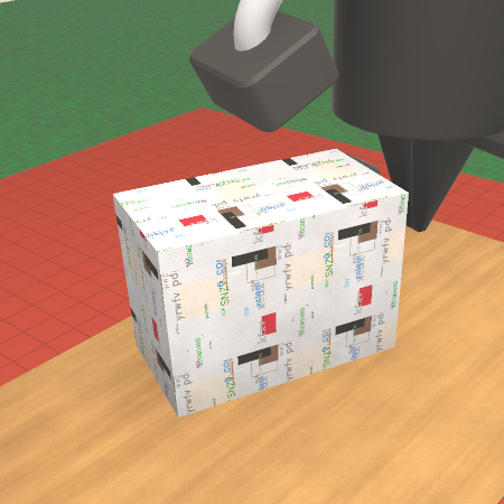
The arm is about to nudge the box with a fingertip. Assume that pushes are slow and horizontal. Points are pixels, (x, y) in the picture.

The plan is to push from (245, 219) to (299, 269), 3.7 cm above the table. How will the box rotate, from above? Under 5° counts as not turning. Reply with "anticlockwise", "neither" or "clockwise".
clockwise
